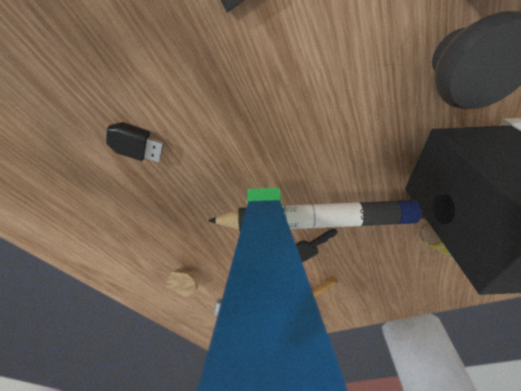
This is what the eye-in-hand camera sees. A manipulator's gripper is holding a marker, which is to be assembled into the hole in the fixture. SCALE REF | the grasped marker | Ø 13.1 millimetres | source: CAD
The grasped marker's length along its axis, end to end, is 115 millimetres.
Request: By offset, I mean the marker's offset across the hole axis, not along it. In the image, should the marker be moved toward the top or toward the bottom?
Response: Top
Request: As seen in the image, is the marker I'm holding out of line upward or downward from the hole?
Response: downward
